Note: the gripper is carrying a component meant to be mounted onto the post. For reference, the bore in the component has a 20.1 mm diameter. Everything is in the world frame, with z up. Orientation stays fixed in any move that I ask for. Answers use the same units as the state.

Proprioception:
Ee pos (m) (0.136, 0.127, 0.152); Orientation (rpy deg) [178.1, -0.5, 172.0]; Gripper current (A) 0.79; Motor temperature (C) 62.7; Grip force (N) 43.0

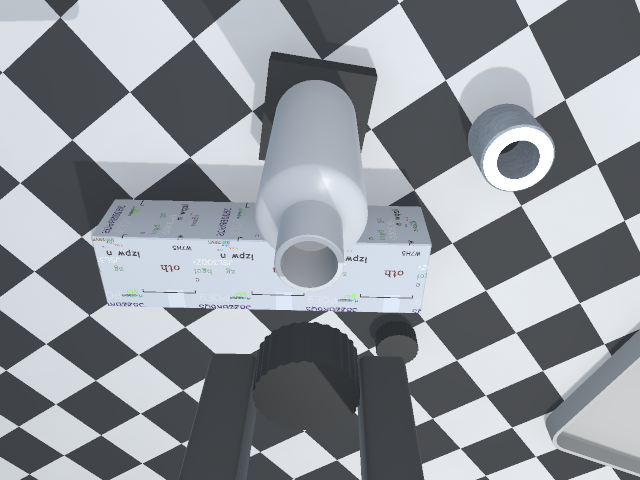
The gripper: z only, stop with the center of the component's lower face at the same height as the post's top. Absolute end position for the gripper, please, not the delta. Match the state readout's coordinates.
(0.136, 0.127, 0.127)
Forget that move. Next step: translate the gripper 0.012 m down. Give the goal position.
(0.136, 0.127, 0.140)
